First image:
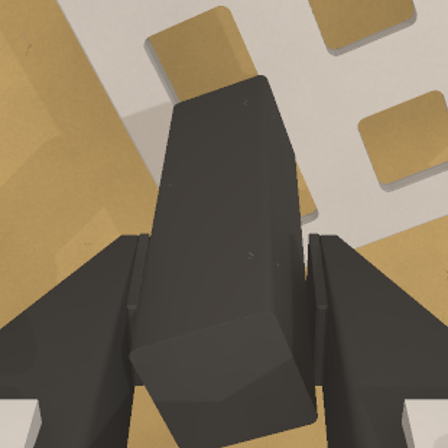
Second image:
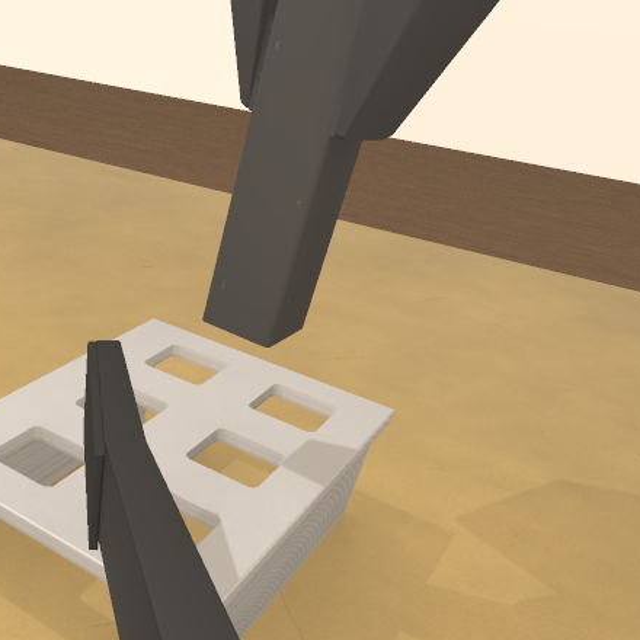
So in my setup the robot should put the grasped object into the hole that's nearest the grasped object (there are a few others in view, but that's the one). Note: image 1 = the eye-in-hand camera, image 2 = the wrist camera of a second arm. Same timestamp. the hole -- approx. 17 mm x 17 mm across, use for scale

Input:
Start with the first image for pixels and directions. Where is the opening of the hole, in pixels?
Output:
(203, 64)
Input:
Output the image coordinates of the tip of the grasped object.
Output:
(235, 133)
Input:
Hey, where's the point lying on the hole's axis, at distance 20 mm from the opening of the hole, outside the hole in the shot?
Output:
(199, 106)
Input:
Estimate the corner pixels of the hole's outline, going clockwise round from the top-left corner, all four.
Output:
(140, 40), (226, 2), (263, 87), (181, 121)
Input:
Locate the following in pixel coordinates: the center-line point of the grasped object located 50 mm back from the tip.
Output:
(228, 321)
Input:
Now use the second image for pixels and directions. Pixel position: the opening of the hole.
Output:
(236, 456)
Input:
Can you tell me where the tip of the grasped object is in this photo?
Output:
(252, 323)
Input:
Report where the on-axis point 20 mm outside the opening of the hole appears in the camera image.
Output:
(258, 376)
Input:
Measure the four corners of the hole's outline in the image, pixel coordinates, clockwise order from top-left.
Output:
(183, 455), (220, 426), (289, 456), (254, 490)
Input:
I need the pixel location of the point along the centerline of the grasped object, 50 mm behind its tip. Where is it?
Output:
(328, 52)
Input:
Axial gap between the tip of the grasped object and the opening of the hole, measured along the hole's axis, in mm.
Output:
28.9 mm
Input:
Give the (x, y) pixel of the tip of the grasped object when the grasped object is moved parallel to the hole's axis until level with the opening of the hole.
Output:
(222, 441)
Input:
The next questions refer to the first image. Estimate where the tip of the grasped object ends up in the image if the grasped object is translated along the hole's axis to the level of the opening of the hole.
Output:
(234, 68)
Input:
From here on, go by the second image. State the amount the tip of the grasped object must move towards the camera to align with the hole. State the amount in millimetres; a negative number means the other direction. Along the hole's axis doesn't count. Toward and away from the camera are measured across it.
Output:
4.6
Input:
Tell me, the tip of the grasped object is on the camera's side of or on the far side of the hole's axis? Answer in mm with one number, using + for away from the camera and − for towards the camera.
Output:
4.6
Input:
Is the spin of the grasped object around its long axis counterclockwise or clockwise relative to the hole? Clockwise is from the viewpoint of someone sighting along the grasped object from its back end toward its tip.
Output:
clockwise
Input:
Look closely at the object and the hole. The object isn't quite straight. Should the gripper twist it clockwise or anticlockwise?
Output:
anticlockwise
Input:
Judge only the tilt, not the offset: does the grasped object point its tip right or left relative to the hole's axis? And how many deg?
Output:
left, 1°
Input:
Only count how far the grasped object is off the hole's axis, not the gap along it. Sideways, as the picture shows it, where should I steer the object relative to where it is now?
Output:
Further right
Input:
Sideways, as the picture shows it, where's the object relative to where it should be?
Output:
Too far left
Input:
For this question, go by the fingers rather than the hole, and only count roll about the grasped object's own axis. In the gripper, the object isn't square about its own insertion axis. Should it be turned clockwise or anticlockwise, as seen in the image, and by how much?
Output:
clockwise, 20°
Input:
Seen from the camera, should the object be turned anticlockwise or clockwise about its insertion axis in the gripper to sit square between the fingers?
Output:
Clockwise
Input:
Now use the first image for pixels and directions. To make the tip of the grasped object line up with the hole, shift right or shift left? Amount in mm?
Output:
left, 5.8 mm
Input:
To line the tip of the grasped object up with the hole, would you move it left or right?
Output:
left
